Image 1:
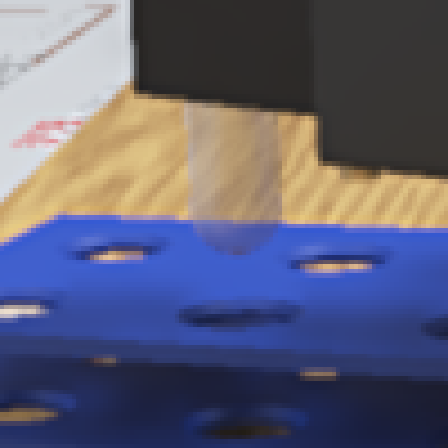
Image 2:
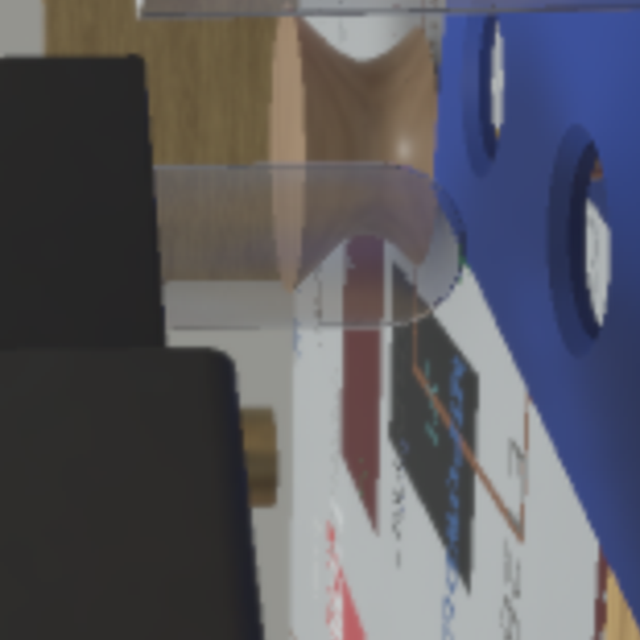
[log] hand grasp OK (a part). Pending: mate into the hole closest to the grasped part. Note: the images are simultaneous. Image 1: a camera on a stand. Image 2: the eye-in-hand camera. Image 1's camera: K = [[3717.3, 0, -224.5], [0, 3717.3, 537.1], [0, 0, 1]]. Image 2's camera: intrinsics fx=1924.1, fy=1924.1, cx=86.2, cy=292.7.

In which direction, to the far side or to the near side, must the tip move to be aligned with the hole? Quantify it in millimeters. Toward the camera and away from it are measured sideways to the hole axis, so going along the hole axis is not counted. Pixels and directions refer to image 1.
0.1 mm to the far side
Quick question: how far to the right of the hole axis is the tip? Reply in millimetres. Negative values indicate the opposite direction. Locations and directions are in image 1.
0.0
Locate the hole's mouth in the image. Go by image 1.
(240, 313)
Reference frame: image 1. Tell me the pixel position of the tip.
(237, 253)
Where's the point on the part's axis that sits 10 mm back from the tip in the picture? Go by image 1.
(234, 176)
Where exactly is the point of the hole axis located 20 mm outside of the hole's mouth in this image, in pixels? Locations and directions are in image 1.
(234, 160)
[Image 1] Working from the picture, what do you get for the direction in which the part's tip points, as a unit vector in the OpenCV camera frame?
[0.07, 0.96, 0.28]
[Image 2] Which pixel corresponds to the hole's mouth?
(576, 241)
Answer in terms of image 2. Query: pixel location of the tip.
(463, 243)
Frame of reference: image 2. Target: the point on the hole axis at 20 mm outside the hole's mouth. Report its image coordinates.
(291, 246)
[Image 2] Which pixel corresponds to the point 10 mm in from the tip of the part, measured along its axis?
(320, 245)
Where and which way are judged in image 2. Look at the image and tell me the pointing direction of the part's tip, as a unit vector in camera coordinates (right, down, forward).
[1.00, -0.01, 0.01]
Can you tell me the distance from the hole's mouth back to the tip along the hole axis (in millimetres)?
7.9
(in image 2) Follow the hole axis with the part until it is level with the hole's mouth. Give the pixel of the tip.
(576, 242)
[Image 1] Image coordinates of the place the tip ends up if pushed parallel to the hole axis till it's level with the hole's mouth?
(240, 313)
